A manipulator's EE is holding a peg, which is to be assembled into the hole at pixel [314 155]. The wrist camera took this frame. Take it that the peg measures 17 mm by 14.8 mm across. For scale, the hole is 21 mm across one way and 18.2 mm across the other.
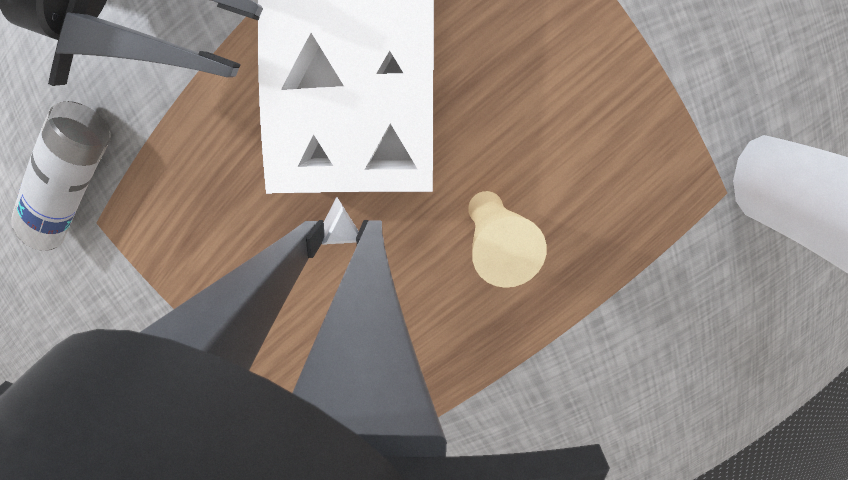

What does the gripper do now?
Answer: Tilt the peg's back end 13° left and 11° down in the image, pivoting on its leading end. Move the peg 1.36 cm left and 3.07 cm up in the image. Then guide it straight in.
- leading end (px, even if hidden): (337, 214)
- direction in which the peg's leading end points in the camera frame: [-0.23, -0.14, 0.96]
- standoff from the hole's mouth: 1.10 cm
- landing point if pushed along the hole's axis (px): (341, 209)
